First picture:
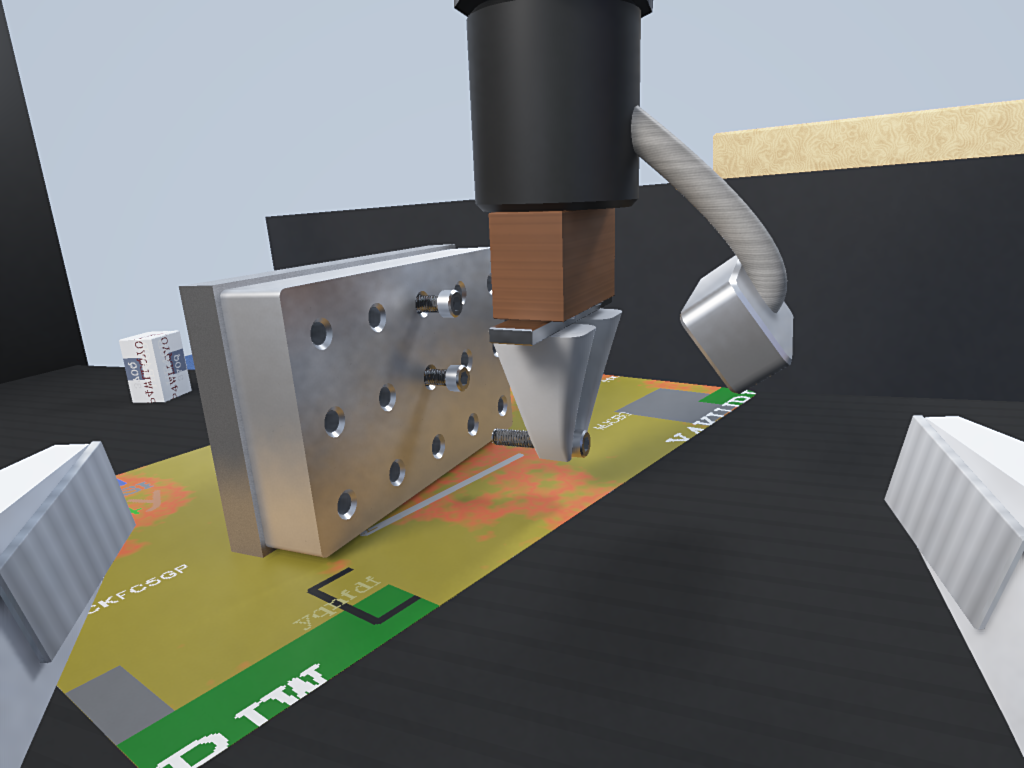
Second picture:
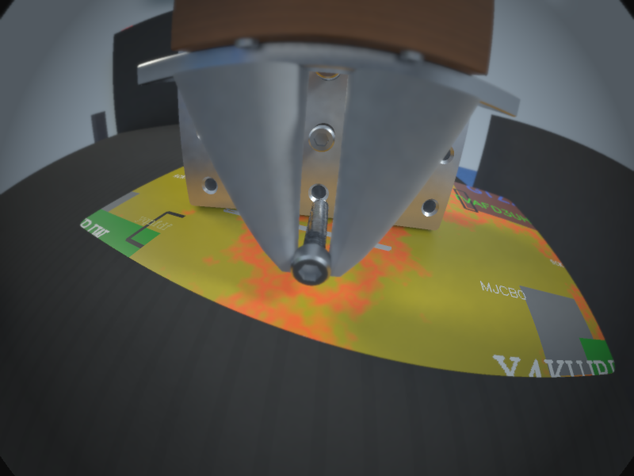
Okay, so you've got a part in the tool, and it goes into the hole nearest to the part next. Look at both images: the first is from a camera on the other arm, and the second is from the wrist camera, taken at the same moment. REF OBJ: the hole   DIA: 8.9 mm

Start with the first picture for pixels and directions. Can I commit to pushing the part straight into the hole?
No. Move the part 7.0 mm toward the bottom of the picture. Then push it straight in.
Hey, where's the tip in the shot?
(495, 436)
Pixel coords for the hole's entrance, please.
(438, 446)
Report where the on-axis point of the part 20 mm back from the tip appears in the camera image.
(533, 439)
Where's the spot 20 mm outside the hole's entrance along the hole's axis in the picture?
(474, 449)
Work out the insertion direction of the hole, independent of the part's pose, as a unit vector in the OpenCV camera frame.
[-0.90, -0.04, 0.43]
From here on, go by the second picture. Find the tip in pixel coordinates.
(320, 206)
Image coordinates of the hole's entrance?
(318, 193)
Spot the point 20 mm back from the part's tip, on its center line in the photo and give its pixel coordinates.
(316, 228)
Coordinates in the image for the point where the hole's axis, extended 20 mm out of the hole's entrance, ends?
(315, 208)
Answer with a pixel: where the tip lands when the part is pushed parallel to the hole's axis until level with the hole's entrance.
(323, 183)
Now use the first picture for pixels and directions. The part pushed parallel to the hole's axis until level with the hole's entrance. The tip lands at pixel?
(440, 432)
